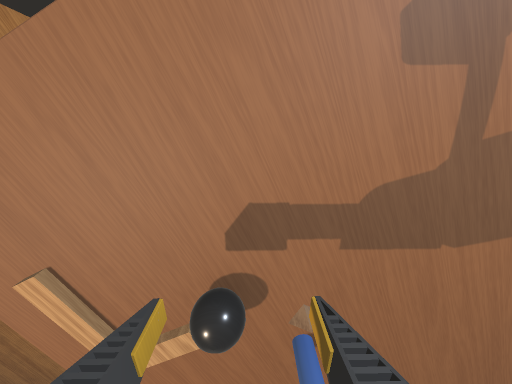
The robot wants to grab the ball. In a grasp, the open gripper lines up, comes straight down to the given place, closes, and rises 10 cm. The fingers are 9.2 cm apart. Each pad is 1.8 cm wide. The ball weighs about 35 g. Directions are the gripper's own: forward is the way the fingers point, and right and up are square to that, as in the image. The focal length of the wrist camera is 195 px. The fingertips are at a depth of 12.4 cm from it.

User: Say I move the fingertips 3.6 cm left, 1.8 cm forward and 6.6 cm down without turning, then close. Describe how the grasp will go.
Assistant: It slips out of the fingers as they lift.

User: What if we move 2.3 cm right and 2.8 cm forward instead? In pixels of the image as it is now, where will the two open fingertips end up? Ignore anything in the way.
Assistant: (210, 275) and (329, 273)

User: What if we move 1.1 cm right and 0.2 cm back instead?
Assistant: (182, 311) and (328, 308)
